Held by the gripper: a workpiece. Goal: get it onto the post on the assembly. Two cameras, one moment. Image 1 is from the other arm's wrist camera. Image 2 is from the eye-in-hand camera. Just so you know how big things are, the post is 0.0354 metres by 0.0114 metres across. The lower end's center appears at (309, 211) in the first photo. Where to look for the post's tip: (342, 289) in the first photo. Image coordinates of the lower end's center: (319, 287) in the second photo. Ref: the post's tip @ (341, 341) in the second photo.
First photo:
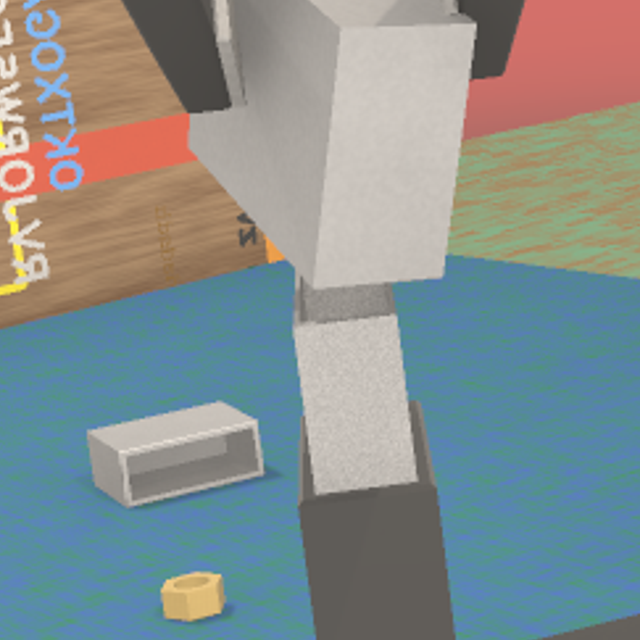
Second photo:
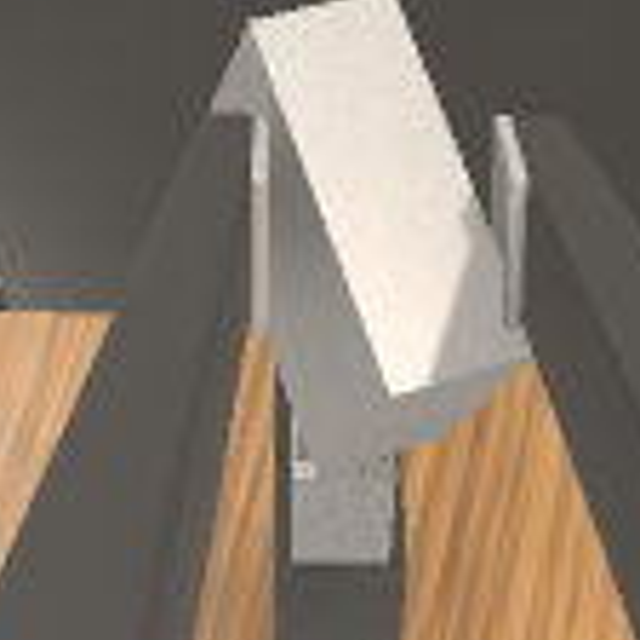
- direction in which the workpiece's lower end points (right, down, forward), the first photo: [-0.13, 0.89, 0.43]
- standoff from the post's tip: 9.5 mm
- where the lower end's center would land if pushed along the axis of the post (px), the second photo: (317, 335)
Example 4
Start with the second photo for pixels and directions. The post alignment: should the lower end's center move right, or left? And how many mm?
right, 2.7 mm
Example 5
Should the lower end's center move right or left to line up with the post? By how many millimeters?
right, 2.7 mm
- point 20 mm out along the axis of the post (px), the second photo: (345, 236)
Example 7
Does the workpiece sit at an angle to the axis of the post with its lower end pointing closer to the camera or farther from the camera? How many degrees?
farther, 14 degrees
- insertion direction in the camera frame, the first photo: [0.11, 0.97, 0.21]
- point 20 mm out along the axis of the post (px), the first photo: (320, 119)
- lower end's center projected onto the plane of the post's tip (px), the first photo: (319, 291)
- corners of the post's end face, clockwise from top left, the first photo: (295, 267), (386, 256), (396, 314), (292, 327)
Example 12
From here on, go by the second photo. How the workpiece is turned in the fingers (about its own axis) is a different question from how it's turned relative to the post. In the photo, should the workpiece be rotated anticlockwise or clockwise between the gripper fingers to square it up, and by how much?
It should be rotated 21° clockwise between the fingers.
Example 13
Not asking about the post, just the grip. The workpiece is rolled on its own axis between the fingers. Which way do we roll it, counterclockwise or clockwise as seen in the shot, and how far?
Clockwise, 21°
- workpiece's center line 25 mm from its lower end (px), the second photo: (378, 203)
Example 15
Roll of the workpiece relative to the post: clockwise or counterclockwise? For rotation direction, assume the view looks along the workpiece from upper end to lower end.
counterclockwise
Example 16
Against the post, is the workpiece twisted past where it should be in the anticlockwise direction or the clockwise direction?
anticlockwise
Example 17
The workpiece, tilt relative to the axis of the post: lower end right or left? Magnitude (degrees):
left, 13 degrees
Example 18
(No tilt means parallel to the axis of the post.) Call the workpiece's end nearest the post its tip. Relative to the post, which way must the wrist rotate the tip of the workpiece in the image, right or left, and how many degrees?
Right, 13 degrees
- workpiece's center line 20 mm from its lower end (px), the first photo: (326, 48)
